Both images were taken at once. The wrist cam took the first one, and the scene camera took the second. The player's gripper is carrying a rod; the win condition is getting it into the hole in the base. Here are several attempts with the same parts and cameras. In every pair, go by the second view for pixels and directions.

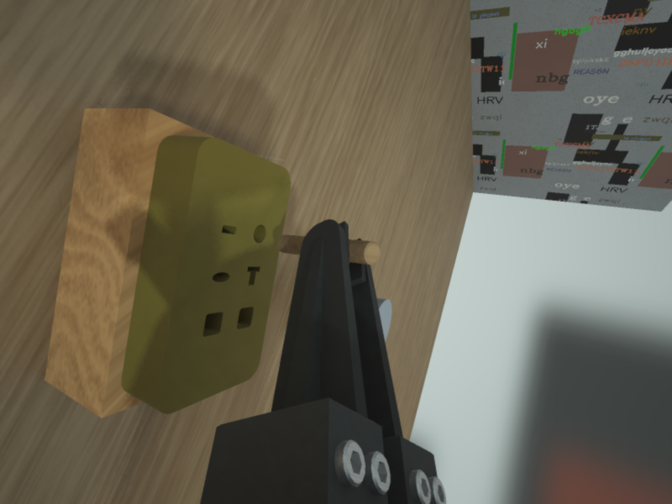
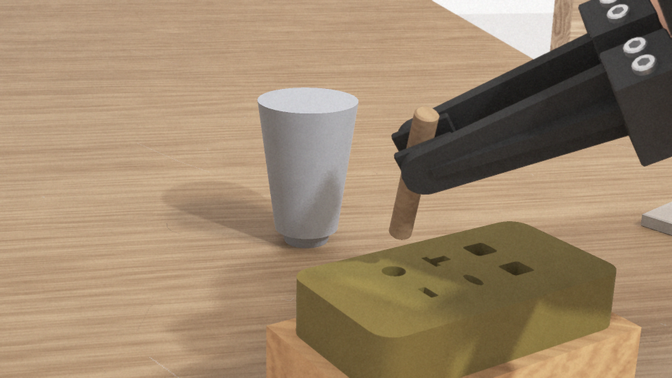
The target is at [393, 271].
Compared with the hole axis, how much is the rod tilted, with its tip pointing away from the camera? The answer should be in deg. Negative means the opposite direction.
18.2

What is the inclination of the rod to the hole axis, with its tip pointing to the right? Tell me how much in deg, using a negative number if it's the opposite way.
-7.6

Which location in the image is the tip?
[399, 233]

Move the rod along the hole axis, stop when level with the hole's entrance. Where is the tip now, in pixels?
[398, 269]

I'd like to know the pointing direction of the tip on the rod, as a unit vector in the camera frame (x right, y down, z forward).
[-0.13, 0.78, 0.62]

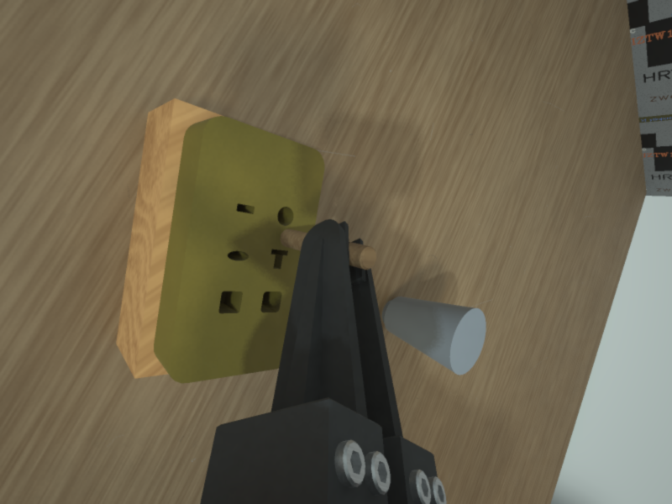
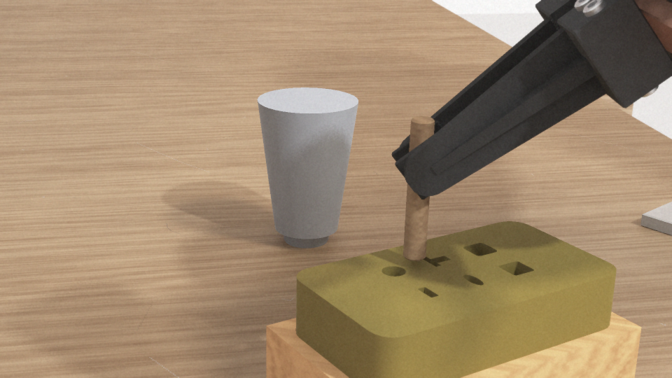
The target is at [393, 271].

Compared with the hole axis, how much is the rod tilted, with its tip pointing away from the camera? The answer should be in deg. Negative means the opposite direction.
-0.1

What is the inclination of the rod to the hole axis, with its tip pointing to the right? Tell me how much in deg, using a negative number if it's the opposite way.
-0.5

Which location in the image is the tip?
[414, 257]

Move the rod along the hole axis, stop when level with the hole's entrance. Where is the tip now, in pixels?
[413, 265]

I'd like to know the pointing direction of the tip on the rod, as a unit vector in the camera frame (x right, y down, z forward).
[-0.03, 0.94, 0.34]
